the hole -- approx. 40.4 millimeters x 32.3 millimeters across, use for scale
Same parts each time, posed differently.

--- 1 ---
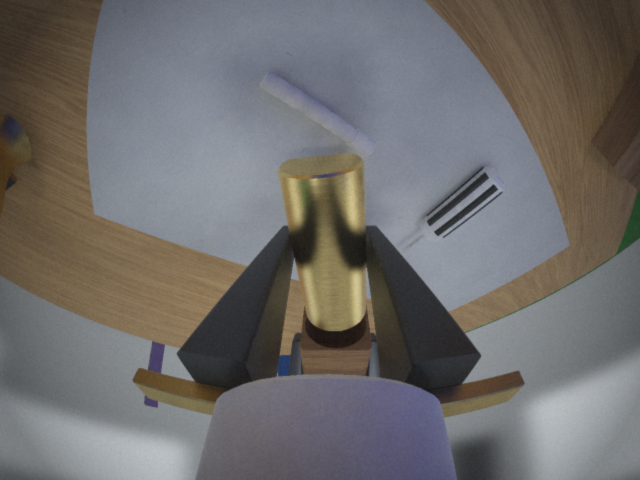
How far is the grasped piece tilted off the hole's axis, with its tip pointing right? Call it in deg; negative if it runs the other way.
5
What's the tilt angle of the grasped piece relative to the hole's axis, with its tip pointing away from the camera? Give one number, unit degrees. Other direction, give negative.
4
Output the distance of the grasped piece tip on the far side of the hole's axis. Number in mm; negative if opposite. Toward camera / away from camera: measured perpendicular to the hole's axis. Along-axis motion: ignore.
3
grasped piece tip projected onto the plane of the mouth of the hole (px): (335, 320)

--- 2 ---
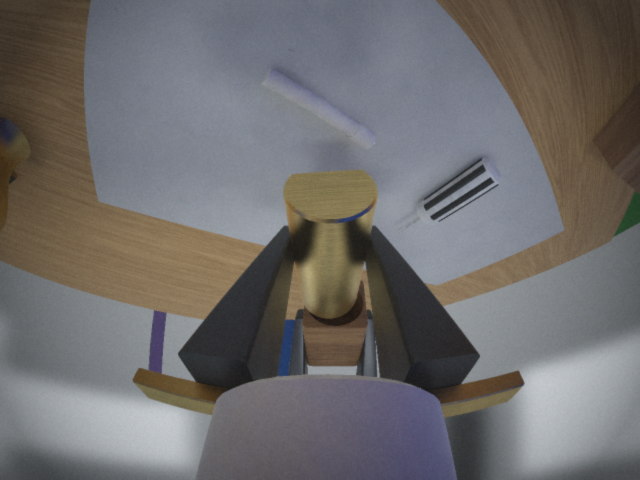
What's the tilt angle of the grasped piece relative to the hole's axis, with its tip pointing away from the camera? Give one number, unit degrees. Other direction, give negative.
13
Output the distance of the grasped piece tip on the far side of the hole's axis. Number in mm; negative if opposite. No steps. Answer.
-1
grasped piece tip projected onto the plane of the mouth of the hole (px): (328, 302)

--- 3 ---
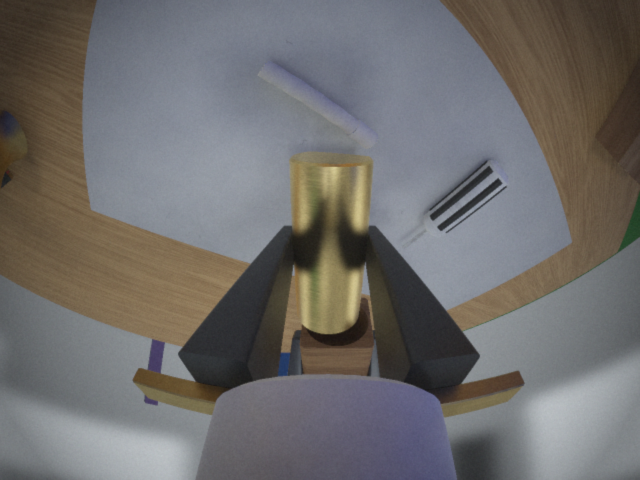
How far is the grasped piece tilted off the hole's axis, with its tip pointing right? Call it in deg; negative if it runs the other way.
-1
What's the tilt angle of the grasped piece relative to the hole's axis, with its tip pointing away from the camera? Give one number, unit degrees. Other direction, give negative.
-3
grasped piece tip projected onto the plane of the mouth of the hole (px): (327, 320)
